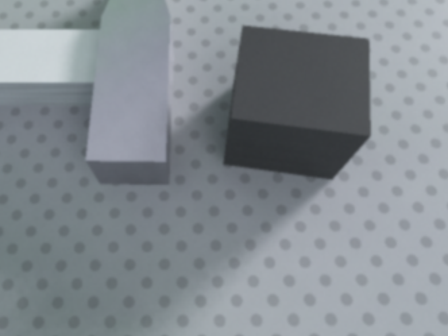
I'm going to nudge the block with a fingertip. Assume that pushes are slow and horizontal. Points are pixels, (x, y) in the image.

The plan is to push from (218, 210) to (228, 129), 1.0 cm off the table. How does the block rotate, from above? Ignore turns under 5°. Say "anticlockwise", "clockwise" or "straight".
clockwise
